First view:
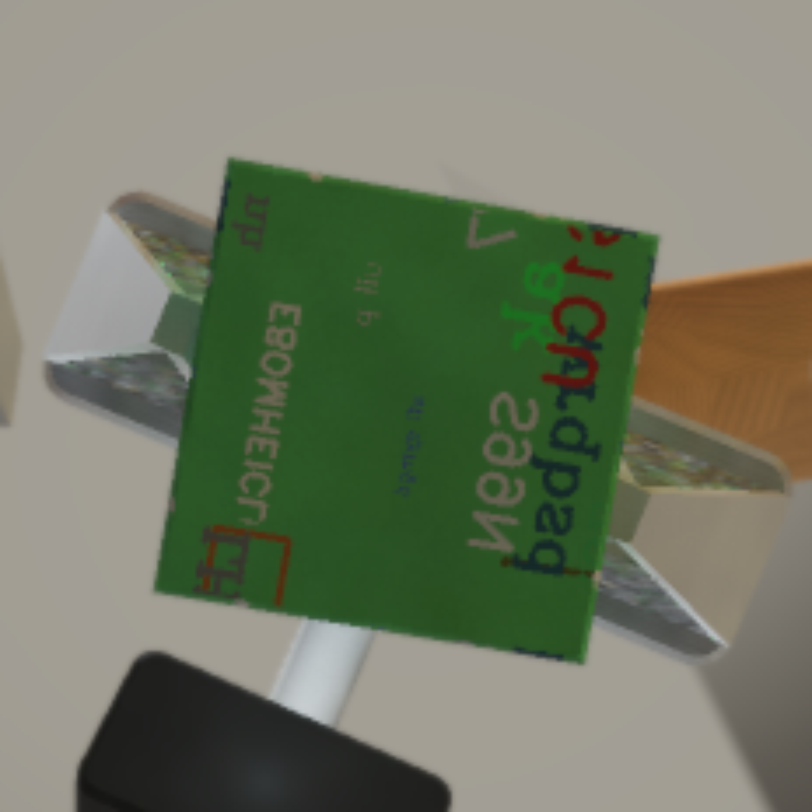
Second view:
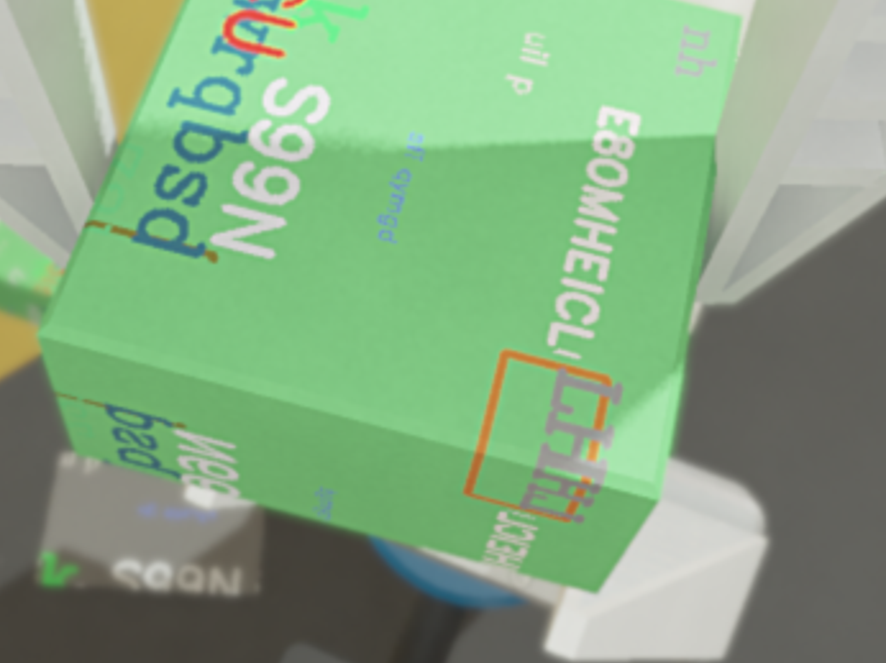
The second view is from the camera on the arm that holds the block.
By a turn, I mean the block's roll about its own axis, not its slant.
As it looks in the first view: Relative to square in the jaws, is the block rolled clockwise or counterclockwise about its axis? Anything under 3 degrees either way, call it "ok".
Counterclockwise

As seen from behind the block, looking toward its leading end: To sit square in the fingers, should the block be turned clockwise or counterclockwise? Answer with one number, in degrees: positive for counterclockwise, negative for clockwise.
+13
